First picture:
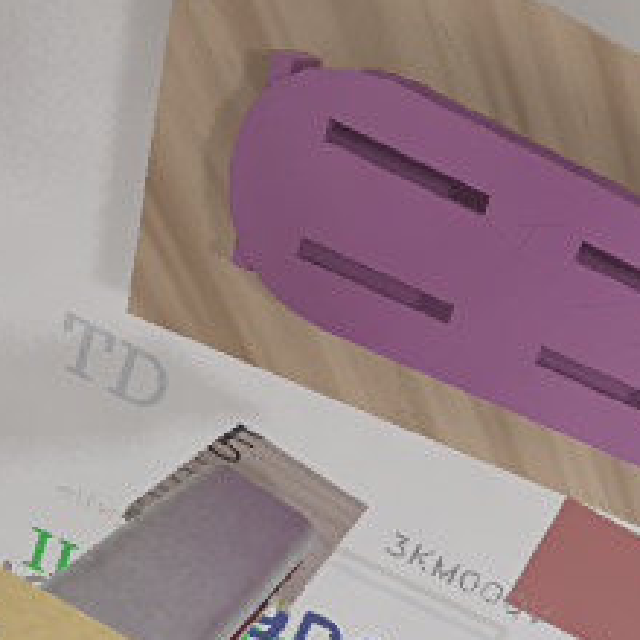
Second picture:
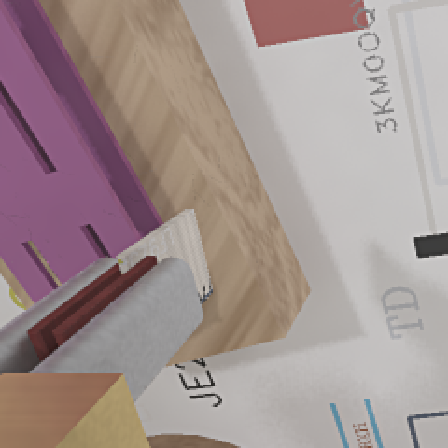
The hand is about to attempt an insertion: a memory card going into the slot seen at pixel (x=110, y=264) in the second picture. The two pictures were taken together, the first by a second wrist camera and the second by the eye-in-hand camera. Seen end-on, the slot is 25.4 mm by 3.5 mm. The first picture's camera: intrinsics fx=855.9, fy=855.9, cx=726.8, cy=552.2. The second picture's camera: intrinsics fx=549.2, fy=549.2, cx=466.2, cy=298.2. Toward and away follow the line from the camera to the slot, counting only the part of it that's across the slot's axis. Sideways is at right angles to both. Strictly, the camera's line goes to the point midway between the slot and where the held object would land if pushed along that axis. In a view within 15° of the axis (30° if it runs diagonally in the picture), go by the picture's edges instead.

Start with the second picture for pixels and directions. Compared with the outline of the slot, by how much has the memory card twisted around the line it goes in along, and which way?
Clockwise, 15°.
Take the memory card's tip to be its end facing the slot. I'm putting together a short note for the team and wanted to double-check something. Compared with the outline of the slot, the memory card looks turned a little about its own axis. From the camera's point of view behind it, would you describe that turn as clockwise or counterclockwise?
Clockwise
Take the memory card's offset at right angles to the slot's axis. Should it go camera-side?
No.
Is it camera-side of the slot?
Yes.
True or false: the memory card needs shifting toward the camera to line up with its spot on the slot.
False
